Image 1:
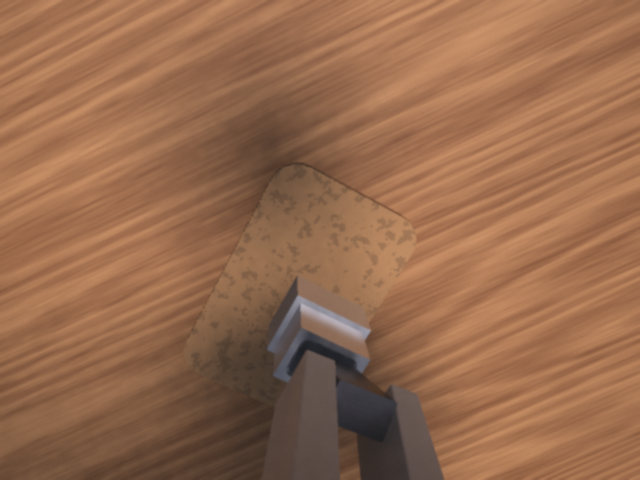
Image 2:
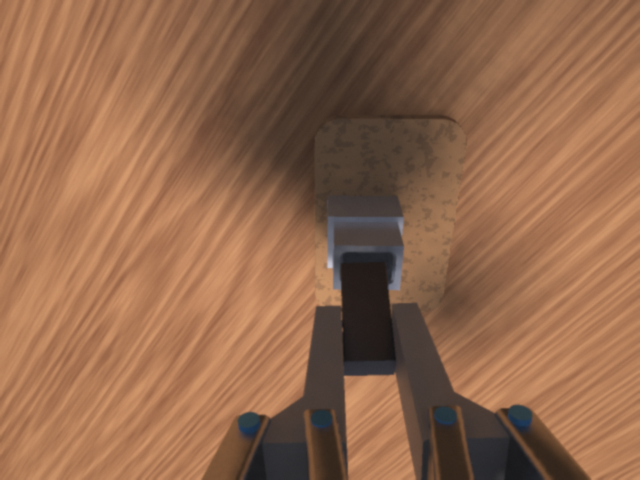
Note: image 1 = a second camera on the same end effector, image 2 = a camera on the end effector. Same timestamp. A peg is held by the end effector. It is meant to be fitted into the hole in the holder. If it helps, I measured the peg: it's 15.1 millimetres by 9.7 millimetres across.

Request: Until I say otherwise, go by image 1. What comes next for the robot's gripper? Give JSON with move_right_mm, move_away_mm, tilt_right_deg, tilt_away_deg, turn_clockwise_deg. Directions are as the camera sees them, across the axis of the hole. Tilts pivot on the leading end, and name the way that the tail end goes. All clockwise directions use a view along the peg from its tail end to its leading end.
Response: {"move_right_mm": -1.3, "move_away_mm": -1.1, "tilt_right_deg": -11, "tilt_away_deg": 17, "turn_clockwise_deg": 3}

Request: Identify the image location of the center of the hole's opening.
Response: (321, 367)

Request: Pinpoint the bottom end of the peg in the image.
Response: (326, 374)

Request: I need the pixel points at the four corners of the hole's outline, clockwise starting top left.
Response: (305, 340), (356, 363), (337, 394), (286, 371)

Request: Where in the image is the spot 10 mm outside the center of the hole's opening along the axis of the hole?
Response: (323, 387)

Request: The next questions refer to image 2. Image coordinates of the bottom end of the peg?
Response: (362, 271)

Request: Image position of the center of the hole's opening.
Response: (367, 268)

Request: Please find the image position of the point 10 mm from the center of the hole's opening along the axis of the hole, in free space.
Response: (369, 285)

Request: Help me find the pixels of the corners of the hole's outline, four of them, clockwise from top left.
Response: (342, 253), (394, 253), (391, 282), (341, 282)

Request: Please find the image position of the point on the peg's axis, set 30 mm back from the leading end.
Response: (368, 352)

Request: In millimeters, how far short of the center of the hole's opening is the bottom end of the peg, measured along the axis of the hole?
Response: 1.9 mm

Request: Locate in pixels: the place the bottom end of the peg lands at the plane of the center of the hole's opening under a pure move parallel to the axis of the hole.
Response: (362, 268)

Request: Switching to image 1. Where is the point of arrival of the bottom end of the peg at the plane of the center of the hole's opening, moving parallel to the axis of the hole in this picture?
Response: (326, 370)

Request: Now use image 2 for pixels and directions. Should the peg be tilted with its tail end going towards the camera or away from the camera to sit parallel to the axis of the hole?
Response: Towards

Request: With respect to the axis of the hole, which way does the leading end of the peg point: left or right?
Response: Right

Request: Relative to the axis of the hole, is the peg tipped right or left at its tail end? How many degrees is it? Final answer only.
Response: Left, 2.2°
